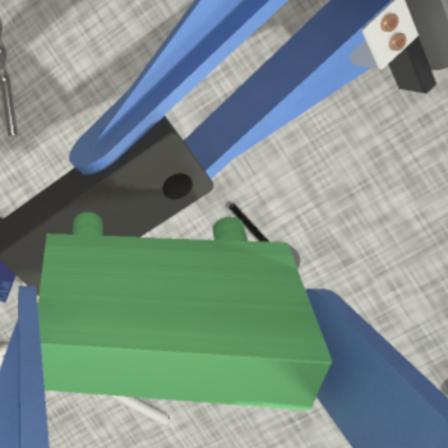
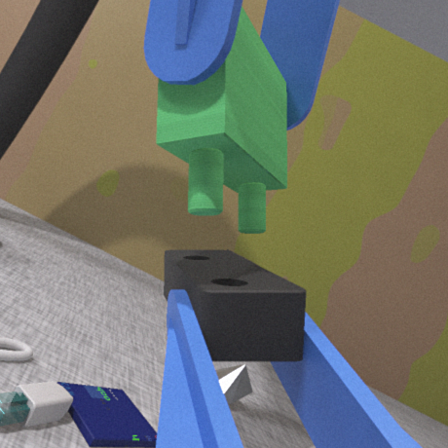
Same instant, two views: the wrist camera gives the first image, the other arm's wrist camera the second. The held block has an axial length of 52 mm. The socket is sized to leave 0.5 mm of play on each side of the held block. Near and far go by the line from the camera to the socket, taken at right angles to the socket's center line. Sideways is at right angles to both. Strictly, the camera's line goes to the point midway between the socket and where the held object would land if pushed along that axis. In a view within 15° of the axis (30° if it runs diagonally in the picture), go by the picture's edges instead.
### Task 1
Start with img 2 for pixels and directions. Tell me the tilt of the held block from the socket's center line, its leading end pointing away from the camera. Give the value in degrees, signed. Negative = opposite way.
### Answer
-13
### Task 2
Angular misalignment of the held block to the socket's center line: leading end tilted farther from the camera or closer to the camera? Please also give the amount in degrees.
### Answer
13° closer
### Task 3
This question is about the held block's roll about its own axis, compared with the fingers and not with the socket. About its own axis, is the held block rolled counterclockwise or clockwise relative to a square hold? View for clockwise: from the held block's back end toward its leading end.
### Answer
Counterclockwise
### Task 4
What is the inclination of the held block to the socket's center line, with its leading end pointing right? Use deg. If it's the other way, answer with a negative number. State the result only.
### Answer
1
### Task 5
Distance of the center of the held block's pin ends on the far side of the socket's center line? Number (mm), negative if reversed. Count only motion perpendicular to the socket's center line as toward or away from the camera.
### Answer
-8.0
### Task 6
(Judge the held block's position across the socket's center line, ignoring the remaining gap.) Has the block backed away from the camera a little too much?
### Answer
No
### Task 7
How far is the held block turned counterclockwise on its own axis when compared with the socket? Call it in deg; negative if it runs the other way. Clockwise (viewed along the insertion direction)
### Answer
-35
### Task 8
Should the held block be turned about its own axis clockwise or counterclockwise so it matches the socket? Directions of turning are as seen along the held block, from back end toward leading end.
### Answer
Counterclockwise
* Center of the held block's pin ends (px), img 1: (156, 224)
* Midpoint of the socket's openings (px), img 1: (124, 221)
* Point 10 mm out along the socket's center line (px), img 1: (131, 240)
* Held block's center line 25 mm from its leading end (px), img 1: (163, 287)
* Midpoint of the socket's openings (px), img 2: (210, 268)
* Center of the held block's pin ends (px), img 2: (231, 224)
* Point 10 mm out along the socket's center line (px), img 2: (211, 235)
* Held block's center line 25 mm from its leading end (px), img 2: (232, 138)
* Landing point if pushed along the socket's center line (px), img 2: (229, 274)
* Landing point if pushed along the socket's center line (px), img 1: (143, 198)
